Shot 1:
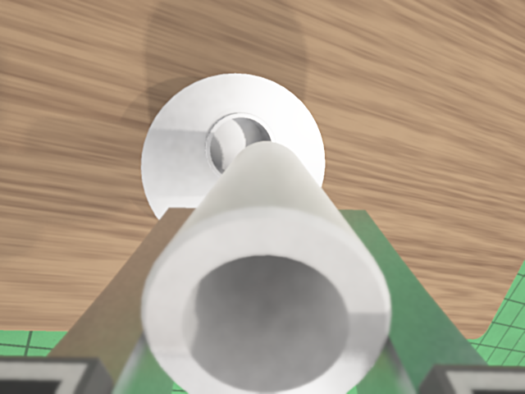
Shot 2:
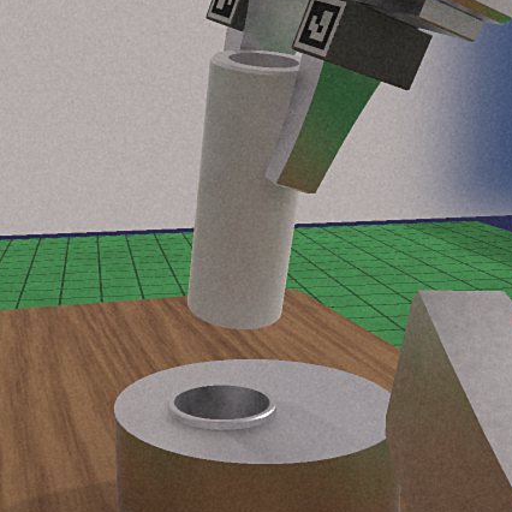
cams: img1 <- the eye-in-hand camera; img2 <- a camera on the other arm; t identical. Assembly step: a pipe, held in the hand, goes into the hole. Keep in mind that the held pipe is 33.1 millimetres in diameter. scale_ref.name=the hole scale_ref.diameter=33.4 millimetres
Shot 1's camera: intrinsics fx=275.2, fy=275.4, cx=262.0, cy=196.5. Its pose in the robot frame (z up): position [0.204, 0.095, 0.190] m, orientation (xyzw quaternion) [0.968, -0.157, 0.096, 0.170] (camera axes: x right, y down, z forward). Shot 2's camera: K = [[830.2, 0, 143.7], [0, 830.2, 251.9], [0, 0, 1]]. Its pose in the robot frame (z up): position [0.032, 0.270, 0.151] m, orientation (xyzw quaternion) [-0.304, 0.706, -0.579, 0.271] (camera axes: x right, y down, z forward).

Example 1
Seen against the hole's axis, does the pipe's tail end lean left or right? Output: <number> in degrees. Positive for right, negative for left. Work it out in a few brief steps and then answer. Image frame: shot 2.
Leading end at (234, 305)
50 mm back along its center line: (250, 170)
If it were straight, that would be at (232, 163)
The difference has a component of 17.0 px right
At about 3.02 px/mm, that's 17.0 / 3.02 = 5.6 mm
Its tail end leans asin(5.6 / 50) = 6° that way, so its leading end points left
Answer: 6
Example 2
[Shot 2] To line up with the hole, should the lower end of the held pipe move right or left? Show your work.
Leading end at (234, 305), hole at (221, 401)
Gap along the axis ≈ 32.1 mm
Pushed straight in, it lands at (235, 392)
Its miss has a component of 13.6 px right
Scale that way ≈ 2.84 px/mm
Offset = 13.6 / 2.84 = 4.8 mm
Answer: left
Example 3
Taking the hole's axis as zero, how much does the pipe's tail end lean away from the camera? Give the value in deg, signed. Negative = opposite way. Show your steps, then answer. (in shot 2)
If it were straight, the pipe would be seen about 76° from end-on
It's seen about 62° from end-on
Its tail end leans 76 - 62 = 14° toward the camera, so its leading end points away from the camera
Answer: -14
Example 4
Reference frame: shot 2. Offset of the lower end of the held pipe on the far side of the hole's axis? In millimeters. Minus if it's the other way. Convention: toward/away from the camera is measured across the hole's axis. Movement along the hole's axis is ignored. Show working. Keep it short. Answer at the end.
Shot 2: leading end at (234, 305), hole at (221, 401)
Shot 1: leading end at (266, 180), hole at (242, 150)
Let g be the gap along the axis, d the offset away from shot 2's camera, and s the offset to the right in shot 2
s ≈ 4.8 mm
In shot 2 it looks 33.1 mm out along the axis: 0.94 g + 0.35 d = 33.1
In shot 1 it looks 16.1 mm out along the axis: 0.22 g + 0.96 d + 0.16 s = 16.1
Solving: g = 32.0 mm, d = 8.6 mm
Answer: 8.6
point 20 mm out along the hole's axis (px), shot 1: (249, 156)
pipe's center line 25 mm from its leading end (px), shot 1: (266, 196)
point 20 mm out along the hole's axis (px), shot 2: (220, 346)
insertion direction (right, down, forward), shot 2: [0.03, 0.98, 0.18]
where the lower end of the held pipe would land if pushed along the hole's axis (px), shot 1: (251, 165)
